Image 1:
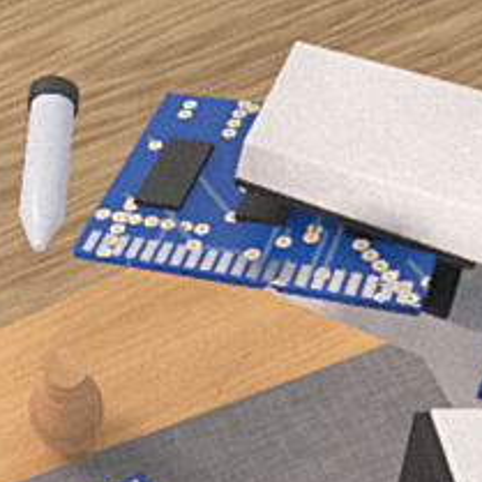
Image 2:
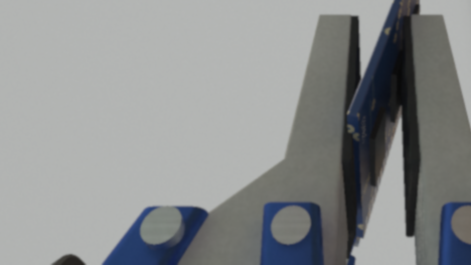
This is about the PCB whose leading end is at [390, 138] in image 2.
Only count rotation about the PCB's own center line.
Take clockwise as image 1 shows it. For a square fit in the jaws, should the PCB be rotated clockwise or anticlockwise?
clockwise
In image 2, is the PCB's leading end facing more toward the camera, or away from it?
away
